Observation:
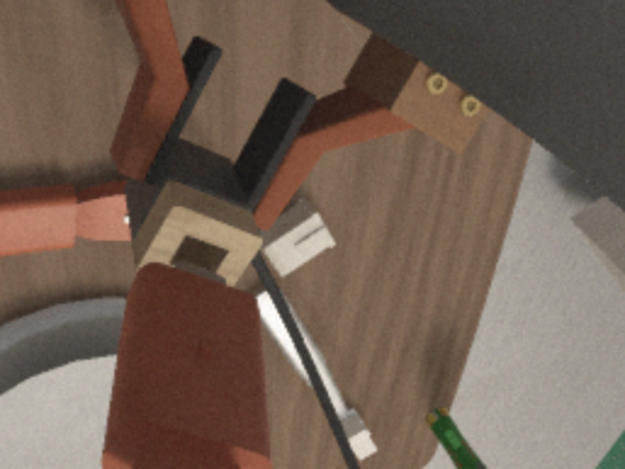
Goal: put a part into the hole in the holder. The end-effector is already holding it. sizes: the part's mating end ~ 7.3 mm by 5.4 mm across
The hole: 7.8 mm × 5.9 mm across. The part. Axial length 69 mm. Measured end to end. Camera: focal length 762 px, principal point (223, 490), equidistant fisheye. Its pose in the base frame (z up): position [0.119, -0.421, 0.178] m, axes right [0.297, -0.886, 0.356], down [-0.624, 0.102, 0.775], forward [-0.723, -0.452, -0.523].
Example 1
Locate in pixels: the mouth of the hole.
(199, 257)
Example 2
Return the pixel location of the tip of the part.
(194, 277)
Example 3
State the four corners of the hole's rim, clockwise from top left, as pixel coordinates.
(186, 234), (229, 250), (211, 278), (168, 263)
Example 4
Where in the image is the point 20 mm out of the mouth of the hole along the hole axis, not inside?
(219, 338)
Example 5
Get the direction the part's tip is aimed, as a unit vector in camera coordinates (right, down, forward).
[-0.01, -0.73, 0.68]
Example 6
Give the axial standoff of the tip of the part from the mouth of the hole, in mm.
11 mm
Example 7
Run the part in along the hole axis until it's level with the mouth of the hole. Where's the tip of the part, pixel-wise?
(183, 234)
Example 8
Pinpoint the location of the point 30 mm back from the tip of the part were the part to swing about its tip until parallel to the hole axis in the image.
(230, 432)
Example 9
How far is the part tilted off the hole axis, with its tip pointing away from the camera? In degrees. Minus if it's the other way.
+6
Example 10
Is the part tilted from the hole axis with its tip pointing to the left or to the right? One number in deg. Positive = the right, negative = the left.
+8
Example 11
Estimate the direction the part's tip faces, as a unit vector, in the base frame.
[-0.04, -0.37, -0.93]
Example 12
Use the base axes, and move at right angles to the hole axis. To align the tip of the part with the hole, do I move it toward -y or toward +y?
-y
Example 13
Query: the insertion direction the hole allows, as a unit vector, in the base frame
[0.00, -0.21, -0.98]
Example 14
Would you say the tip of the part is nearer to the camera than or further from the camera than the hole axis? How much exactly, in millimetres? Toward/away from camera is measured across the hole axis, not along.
nearer, 5 mm
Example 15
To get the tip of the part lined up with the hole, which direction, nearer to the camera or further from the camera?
further
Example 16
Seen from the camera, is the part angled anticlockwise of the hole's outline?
Yes
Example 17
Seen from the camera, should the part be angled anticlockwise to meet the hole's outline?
No
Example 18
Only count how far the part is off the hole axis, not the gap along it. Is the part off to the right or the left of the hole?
It's off to the left.
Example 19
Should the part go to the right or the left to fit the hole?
It should go to the right.
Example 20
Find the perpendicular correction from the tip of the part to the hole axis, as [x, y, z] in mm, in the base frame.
[-3.7, -3.5, 0.7]
